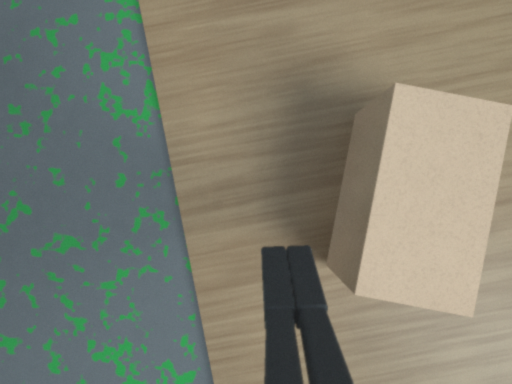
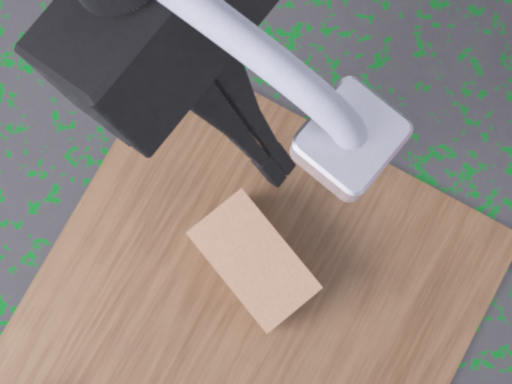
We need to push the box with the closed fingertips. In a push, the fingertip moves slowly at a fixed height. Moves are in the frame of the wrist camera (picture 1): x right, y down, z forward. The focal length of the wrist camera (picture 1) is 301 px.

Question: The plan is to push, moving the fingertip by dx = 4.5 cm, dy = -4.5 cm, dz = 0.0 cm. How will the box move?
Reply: It slides, and turns clockwise by about 20° (seen from above).
